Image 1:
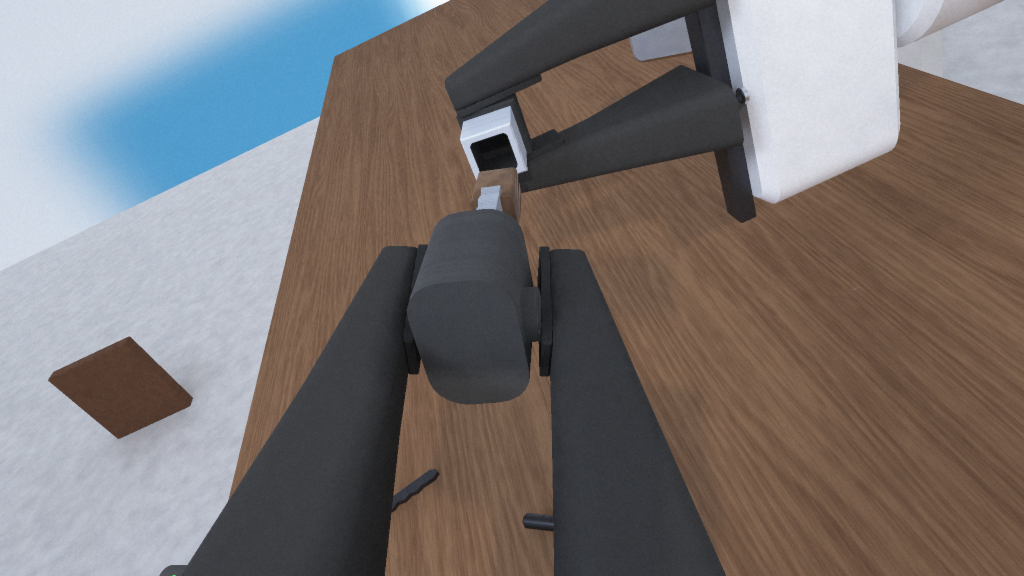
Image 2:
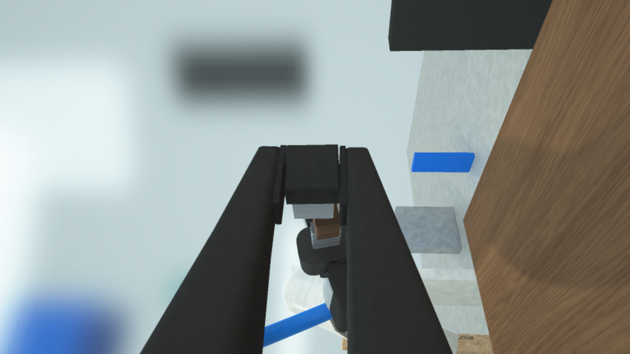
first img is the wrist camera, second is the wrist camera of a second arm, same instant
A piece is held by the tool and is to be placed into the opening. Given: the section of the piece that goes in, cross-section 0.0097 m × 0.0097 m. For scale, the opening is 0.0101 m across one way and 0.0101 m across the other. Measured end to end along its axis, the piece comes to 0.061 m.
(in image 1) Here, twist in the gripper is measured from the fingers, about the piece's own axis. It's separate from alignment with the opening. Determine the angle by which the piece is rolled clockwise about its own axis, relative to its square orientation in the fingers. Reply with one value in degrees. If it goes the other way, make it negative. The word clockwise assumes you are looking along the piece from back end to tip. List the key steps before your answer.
Across its tip, its midline runs from (482,188) to (518,184)
Square in the fingers, that would run from (482,185) to (519,187)
So it's rolled about 11° counterclockwise
Answer: -11
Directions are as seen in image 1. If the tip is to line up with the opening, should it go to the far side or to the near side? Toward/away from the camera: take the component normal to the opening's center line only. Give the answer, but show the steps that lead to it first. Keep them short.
Image 1: tip at (500,186), opening at (494,155)
Image 2: tip at (326,213), opening at (313,201)
Let g be the gap along the axis, d the offset away from image 1's camera, and s the offset to the right in image 1
s ≈ 2.0 mm
In image 1 it looks 7.3 mm out along the axis: 0.37 g + 0.93 d - 0.01 s = 7.3
In image 2 it looks 4.7 mm out along the axis: 0.46 g - 0.31 d + 0.83 s = 4.7
Solving: g = 9.4 mm, d = 4.1 mm
Answer: near side
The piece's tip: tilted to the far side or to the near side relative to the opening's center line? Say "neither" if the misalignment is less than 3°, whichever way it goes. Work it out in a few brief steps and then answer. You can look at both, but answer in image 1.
If it were straight, the piece would be seen about 24° from end-on
It's seen about 26° from end-on
Its back end leans 26 - 24 = 2° to the far side, so its tip points to the near side
Answer: neither
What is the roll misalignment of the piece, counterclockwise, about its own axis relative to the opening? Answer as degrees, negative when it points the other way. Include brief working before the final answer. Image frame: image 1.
Across its tip, its midline runs from (482,188) to (518,184)
Matched to the opening, that would run from (483,191) to (518,181)
So it's rolled about 9° clockwise
Answer: -9
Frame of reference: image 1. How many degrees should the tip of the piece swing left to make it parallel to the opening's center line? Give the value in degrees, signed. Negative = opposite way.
4
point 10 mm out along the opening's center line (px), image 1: (493,171)
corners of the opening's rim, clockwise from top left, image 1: (468,144), (506,131), (519,167), (482,179)
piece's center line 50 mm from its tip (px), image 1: (477,306)
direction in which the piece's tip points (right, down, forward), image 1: [0.06, -0.58, 0.82]
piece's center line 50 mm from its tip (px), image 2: (325,250)
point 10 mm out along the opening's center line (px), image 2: (314,213)
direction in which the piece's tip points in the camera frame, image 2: [-0.01, -0.45, -0.89]
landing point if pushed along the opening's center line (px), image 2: (326,202)
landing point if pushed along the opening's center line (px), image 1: (501,171)
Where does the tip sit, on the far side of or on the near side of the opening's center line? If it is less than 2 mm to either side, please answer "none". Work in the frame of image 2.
none
